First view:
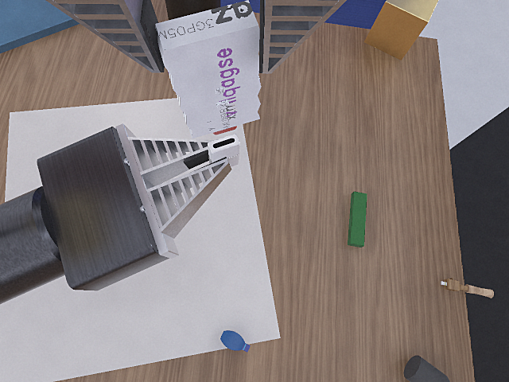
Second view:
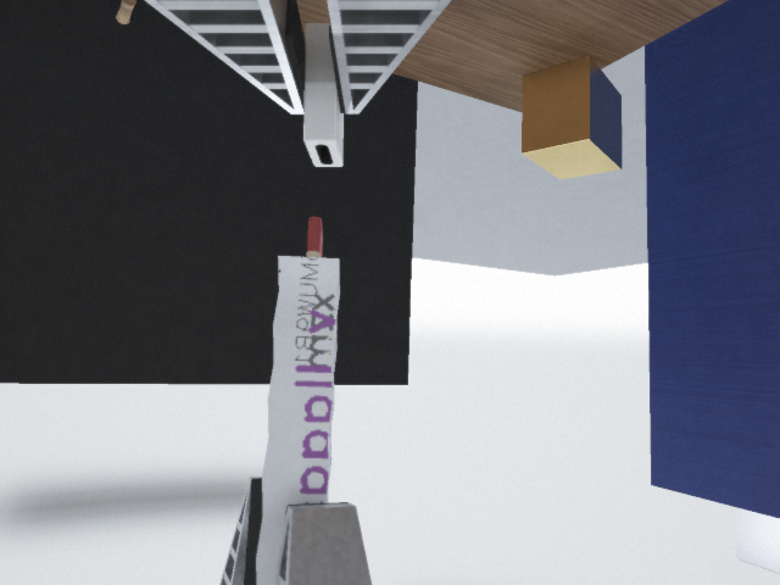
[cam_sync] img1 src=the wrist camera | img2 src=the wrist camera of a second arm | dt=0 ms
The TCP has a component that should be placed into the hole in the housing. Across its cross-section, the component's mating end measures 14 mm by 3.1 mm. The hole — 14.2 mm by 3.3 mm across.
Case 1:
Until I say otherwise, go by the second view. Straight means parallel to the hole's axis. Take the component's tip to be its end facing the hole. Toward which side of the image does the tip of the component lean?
Right

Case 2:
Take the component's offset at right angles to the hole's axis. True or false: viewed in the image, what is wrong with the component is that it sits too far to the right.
False

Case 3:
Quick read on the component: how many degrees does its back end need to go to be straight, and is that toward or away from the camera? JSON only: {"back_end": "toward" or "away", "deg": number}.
{"back_end": "away", "deg": 5}

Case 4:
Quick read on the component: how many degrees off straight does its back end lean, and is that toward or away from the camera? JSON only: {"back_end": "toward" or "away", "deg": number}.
{"back_end": "toward", "deg": 5}

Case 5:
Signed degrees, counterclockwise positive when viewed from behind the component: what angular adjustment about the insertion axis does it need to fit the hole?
+5

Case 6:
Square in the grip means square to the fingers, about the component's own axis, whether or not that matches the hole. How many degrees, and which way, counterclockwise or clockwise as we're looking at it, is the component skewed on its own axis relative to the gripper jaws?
19 degrees counterclockwise

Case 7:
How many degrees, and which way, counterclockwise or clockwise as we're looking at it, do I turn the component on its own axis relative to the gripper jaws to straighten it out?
19 degrees clockwise

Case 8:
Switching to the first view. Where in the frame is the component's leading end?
(224, 130)

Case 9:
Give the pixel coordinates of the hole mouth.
(223, 143)

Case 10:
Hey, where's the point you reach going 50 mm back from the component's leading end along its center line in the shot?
(215, 76)

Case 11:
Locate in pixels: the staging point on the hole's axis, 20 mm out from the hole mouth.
(223, 125)

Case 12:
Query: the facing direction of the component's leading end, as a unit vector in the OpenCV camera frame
[-0.01, 0.30, 0.95]

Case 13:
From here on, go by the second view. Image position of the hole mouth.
(324, 155)

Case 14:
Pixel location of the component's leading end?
(316, 225)

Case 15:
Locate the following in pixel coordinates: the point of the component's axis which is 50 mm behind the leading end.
(304, 432)

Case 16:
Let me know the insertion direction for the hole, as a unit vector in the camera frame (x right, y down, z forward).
[0.00, -0.99, 0.11]

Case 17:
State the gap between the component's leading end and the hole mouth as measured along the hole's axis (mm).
18.2 mm

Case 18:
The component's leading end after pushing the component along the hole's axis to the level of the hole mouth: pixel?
(317, 154)

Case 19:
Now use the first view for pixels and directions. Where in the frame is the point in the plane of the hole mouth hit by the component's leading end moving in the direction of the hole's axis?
(224, 145)
